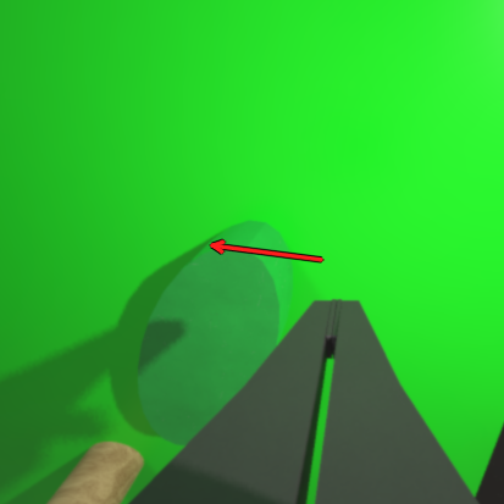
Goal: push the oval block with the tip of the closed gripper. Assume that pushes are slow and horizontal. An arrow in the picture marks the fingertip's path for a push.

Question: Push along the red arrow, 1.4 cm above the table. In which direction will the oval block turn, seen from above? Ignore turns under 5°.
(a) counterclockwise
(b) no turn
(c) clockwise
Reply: a

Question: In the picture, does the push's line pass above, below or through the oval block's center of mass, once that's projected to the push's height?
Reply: Above it

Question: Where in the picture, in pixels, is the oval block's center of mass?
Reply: (217, 341)

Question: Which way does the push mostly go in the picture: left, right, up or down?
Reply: left

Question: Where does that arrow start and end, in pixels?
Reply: From (321, 259) to (212, 245)
